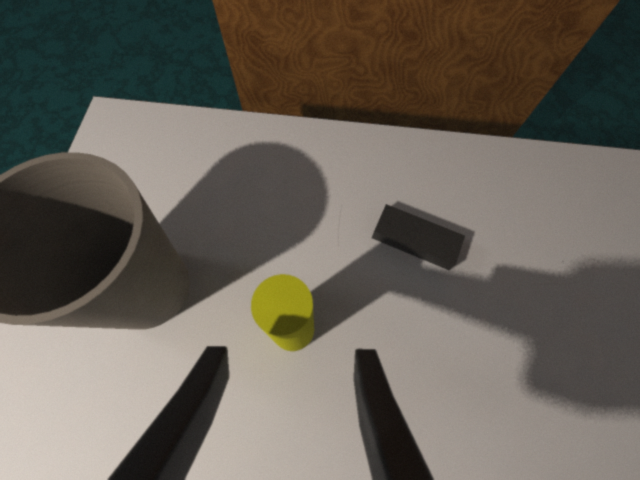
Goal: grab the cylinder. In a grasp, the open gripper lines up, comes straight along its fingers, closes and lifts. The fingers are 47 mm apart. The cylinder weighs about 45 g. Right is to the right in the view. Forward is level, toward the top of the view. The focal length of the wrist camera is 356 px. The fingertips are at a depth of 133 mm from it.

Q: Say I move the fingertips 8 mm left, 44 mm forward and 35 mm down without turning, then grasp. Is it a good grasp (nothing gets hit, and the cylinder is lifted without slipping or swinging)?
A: Yes

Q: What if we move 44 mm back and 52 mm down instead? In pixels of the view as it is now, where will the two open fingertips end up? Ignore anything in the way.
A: (245, 470) and (346, 472)

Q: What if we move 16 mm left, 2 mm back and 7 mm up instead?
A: (176, 368) and (309, 371)

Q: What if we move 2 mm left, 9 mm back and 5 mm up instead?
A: (216, 389) and (350, 392)

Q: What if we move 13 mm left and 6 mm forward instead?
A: (196, 346) and (320, 348)
